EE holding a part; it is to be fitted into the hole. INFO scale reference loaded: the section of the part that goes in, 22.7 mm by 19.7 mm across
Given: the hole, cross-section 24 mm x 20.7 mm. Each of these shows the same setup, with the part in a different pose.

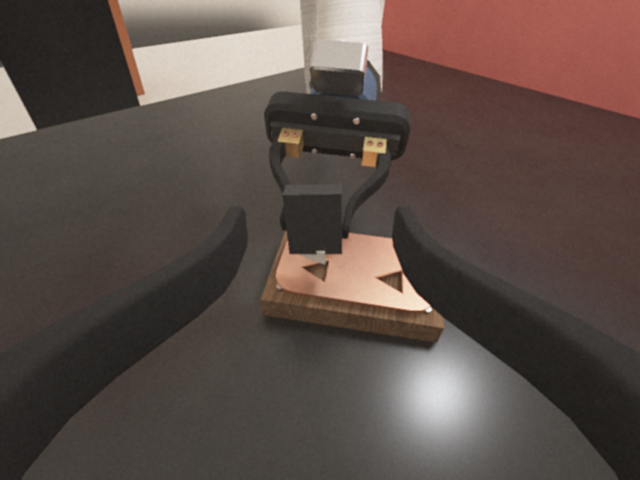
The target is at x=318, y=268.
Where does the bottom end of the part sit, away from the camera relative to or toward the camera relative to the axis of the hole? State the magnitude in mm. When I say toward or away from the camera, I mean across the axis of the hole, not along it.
toward, 9.6 mm
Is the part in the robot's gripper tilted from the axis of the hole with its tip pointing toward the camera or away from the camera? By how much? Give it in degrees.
toward, 10 degrees
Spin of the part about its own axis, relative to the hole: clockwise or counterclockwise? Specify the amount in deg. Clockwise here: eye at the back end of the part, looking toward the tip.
counterclockwise, 5 degrees
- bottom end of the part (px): x=317, y=255
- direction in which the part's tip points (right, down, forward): [0.05, 0.85, 0.52]

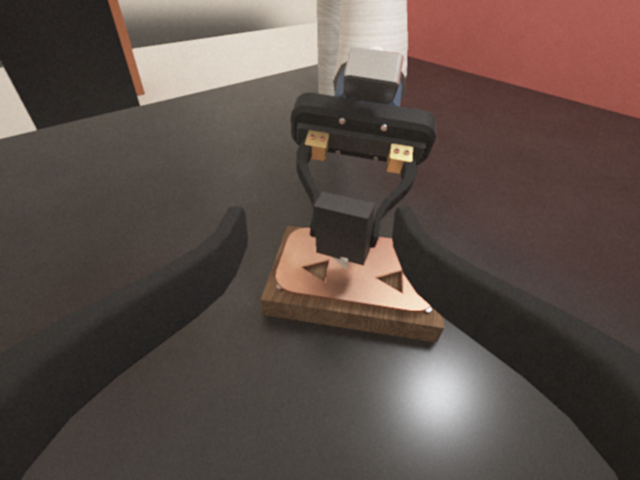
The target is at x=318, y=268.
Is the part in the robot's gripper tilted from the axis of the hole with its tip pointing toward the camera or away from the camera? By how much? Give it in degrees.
away, 3 degrees
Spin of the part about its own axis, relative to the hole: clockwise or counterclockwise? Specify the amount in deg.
clockwise, 13 degrees
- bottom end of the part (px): x=343, y=257
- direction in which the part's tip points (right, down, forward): [0.03, 0.71, 0.71]

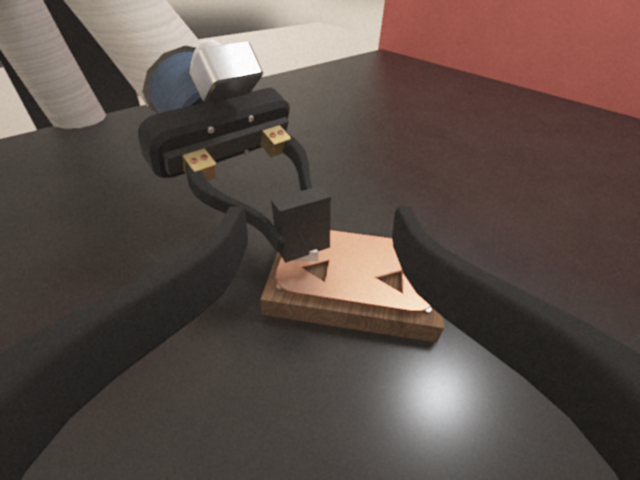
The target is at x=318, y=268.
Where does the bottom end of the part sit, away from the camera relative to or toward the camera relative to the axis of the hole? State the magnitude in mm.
away, 1.6 mm
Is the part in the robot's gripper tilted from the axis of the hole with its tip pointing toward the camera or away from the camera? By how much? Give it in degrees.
toward, 3 degrees
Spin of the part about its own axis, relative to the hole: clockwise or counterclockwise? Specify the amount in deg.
counterclockwise, 36 degrees
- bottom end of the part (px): x=304, y=255
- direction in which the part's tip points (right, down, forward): [0.01, 0.78, 0.63]

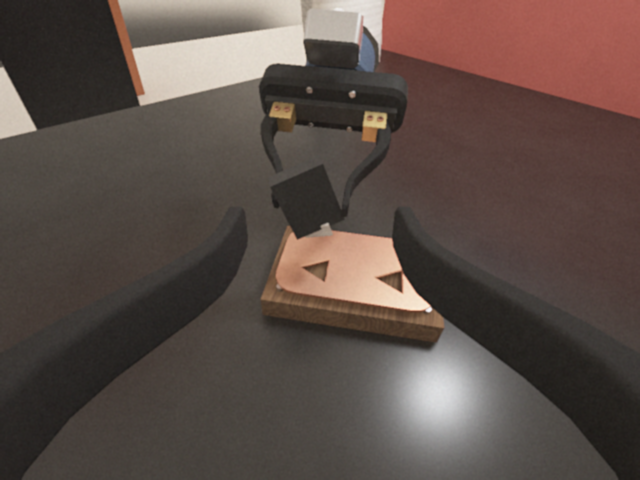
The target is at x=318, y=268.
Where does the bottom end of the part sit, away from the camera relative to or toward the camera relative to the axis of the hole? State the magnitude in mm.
away, 6.5 mm
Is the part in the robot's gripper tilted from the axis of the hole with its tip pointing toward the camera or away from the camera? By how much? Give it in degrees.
toward, 5 degrees
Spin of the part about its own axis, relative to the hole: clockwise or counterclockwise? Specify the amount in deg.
counterclockwise, 21 degrees
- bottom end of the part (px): x=322, y=231
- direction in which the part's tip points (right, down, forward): [0.35, 0.75, 0.56]

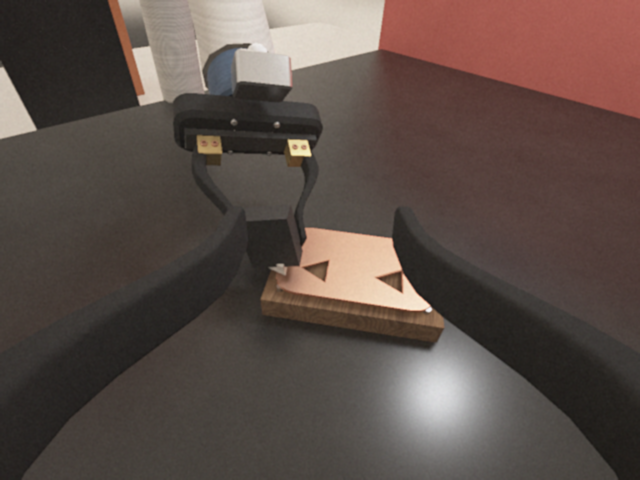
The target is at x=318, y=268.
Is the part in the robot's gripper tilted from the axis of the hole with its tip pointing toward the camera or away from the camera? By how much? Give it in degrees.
toward, 1 degree
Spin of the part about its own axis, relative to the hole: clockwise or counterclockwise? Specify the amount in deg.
counterclockwise, 3 degrees
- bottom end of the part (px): x=280, y=265
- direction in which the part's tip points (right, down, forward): [0.15, 0.74, 0.65]

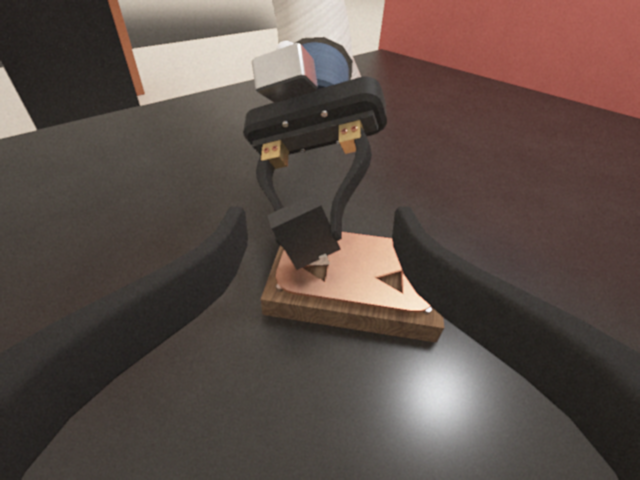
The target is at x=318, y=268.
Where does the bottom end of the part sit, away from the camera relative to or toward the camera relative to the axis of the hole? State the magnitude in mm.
away, 2.9 mm
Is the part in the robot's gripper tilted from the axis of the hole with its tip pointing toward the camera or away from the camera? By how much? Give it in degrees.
away, 3 degrees
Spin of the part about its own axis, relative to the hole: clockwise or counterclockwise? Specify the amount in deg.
counterclockwise, 25 degrees
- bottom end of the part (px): x=319, y=258
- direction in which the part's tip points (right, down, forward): [0.33, 0.67, 0.66]

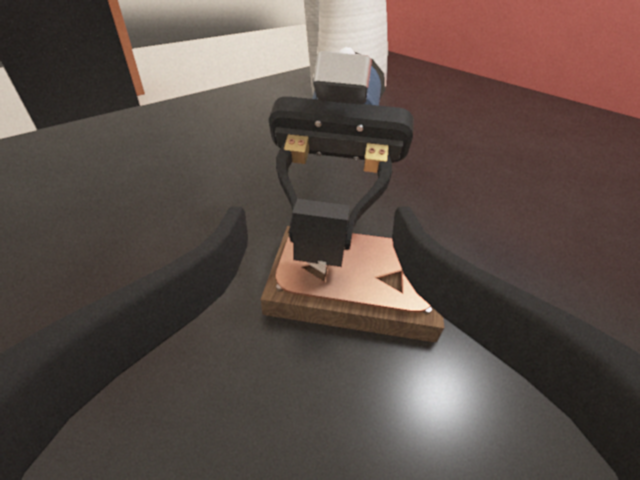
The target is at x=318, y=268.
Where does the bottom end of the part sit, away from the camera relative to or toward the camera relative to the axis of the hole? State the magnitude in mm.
0.0 mm
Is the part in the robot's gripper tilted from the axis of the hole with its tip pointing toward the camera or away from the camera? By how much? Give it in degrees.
0 degrees
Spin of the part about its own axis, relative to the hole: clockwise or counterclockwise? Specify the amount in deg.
0 degrees
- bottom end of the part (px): x=318, y=262
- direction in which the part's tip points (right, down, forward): [-0.04, 0.74, 0.67]

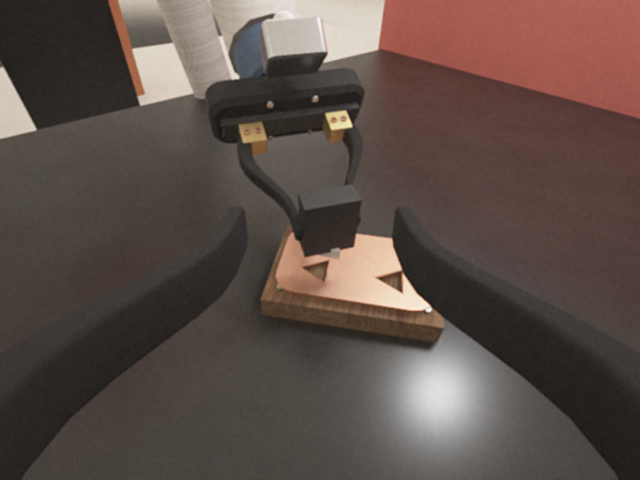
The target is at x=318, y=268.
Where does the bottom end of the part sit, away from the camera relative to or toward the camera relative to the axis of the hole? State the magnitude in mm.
toward, 2.7 mm
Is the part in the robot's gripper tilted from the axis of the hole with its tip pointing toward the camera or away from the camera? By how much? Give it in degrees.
away, 6 degrees
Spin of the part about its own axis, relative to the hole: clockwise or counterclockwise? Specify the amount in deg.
counterclockwise, 26 degrees
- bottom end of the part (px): x=325, y=250
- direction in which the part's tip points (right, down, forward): [-0.03, 0.67, 0.74]
